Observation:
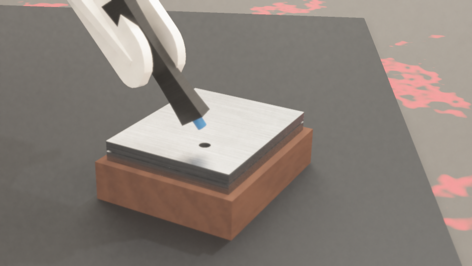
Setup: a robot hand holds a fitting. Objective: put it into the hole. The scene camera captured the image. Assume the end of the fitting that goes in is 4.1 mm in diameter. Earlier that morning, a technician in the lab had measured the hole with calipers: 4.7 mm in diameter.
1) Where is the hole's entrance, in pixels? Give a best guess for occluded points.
(204, 145)

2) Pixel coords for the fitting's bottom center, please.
(202, 127)

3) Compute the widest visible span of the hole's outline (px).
12

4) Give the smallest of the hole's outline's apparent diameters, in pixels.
5

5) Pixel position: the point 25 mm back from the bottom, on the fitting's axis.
(166, 74)

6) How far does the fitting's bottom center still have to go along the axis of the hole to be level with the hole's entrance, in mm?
7.3 mm

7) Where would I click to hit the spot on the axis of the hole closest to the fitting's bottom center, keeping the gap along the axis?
(204, 128)

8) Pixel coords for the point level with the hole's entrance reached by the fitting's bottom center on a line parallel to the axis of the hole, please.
(202, 144)

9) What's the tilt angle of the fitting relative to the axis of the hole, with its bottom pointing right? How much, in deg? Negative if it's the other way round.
33

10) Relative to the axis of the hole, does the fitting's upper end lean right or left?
left

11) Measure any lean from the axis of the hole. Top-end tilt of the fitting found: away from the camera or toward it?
The top end is tilted 9° away from the camera.

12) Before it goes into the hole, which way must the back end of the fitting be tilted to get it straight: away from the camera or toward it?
The back end must be tilted 9° toward the camera.

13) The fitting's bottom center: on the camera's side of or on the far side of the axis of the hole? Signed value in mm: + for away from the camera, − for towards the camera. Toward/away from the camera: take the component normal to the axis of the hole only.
1.1

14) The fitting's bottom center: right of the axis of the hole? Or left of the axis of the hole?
left
